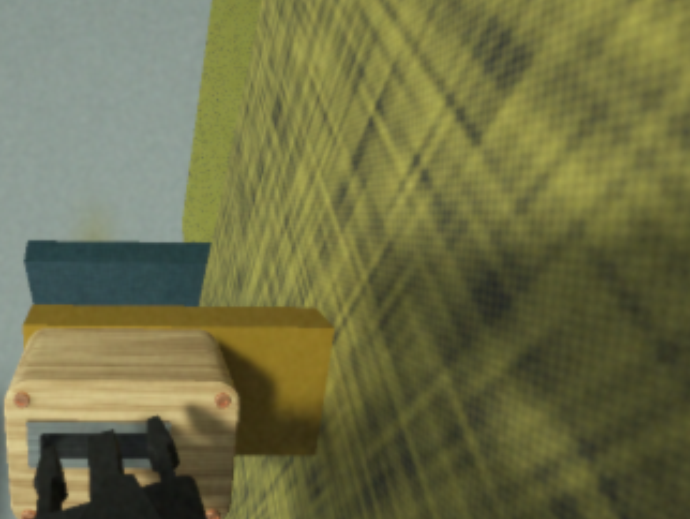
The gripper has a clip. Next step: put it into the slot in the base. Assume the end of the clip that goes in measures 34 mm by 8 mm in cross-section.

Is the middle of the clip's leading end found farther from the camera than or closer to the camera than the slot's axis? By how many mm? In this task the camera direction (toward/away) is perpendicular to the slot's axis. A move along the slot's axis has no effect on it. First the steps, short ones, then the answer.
Leading end at [104, 444], slot at [98, 446]
Gap along the axis ≈ 18.5 mm
Pushed straight in, it lands at [107, 403]
Its miss has a component of 42.8 px closer to the camera
Scale that way ≈ 2.97 px/mm
Offset = 42.8 / 2.97 = 14.4 mm
So: Closer, 14.4 mm
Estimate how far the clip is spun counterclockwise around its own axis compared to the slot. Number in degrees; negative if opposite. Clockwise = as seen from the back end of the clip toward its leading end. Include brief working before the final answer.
Across its leading end, its midline runs from [46, 461] to [163, 427]
Matched to the slot, that would run from [43, 447] to [164, 441]
So it's rolled about 15° counterclockwise
So: +15
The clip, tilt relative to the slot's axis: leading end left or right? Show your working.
Leading end at [104, 444]
10 mm back along its center line: [106, 470]
If it were straight, that would be at [103, 471]
The difference has a component of 3.8 px right
At about 4.29 px/mm, that's 3.8 / 4.29 = 0.9 mm
Its back end leans asin(0.9 / 10) = 5° that way, so its leading end points left
So: Left
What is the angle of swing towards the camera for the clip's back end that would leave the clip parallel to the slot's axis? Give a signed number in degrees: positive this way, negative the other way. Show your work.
If it were straight, the clip would be seen about 36° from end-on
It's seen about 36° from end-on
Its back end leans 36 - 36 = 0°
So: 0
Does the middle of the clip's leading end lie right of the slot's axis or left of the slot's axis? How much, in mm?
Right, 1.5 mm
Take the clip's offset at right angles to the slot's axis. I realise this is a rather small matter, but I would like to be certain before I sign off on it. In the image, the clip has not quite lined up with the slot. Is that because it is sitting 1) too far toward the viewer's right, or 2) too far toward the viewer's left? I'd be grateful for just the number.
1
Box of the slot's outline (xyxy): [39, 433, 158, 458]
